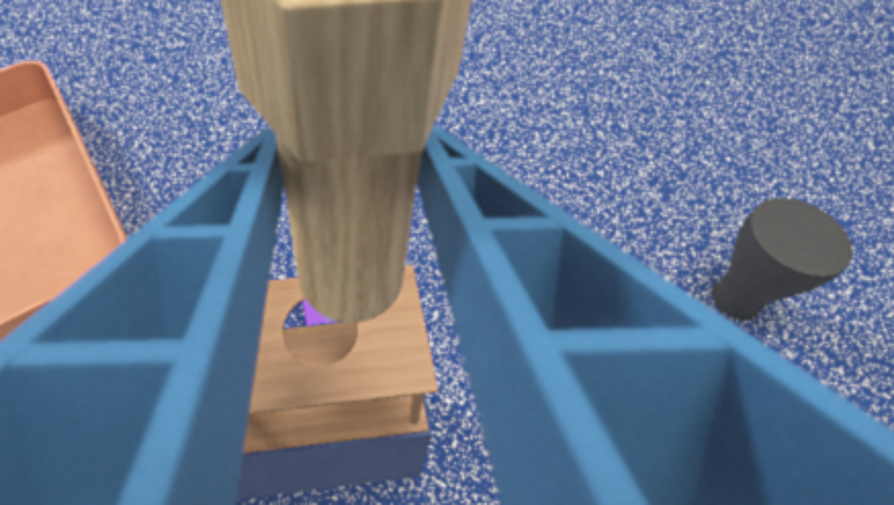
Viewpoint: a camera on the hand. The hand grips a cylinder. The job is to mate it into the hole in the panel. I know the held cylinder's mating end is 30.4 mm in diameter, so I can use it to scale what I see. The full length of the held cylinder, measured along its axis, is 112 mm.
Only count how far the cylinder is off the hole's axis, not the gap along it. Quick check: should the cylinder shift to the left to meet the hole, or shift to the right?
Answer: It should shift to the left.
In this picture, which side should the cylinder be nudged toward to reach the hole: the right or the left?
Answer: It should be nudged toward the left.
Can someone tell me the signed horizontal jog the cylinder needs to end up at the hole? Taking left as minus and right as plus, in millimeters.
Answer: -11.9 mm
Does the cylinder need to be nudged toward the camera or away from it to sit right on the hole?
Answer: Away from it
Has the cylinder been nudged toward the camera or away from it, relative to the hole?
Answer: Toward it
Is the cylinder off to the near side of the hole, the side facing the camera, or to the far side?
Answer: near
